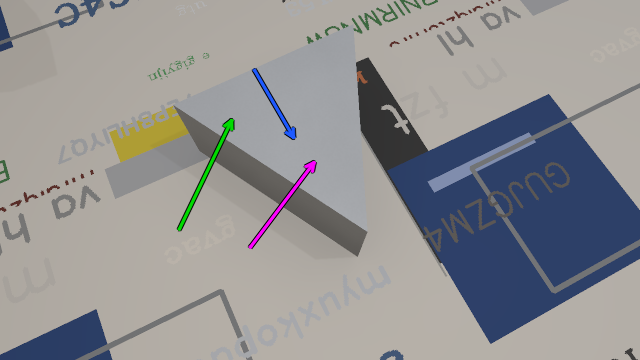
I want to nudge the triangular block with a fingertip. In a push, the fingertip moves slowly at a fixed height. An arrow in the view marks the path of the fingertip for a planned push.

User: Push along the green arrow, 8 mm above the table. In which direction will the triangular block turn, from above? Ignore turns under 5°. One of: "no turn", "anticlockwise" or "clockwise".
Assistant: clockwise

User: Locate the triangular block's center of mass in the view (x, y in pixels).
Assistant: [299, 138]
